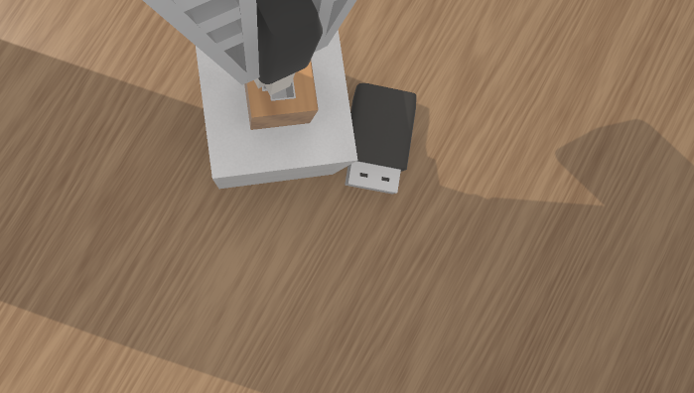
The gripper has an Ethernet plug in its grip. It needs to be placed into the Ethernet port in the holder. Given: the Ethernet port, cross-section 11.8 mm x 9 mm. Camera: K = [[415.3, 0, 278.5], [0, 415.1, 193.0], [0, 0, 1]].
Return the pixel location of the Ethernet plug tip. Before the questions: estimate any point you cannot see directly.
(271, 73)
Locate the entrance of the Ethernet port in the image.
(280, 79)
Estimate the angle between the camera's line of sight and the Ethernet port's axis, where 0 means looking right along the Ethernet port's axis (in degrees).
20.3°
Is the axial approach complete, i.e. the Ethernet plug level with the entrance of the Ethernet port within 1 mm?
no
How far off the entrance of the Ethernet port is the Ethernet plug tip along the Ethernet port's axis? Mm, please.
6 mm
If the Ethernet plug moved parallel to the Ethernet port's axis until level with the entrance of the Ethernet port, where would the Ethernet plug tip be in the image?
(269, 81)
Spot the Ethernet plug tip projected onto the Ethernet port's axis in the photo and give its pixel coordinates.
(282, 71)
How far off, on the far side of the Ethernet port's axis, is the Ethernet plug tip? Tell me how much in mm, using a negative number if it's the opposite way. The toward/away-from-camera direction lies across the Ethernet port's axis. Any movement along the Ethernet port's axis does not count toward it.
-1
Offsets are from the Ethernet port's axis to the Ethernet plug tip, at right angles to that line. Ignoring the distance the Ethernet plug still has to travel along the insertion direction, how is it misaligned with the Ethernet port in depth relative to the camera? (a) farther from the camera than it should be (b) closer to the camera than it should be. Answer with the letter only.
b
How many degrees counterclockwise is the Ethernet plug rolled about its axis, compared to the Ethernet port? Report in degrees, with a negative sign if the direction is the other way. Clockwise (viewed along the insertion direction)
18.9
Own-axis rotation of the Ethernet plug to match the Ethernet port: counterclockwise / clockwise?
clockwise
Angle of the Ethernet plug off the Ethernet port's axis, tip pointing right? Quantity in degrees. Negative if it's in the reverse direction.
-0.8
